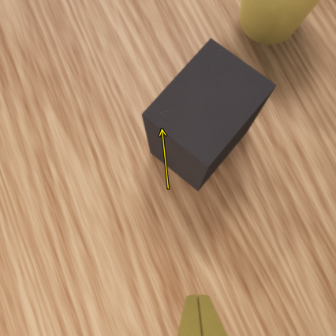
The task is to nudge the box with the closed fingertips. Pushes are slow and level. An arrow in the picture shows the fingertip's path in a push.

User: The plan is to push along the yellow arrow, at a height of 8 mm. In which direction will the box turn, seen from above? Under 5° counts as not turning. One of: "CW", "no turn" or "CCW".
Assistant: CW
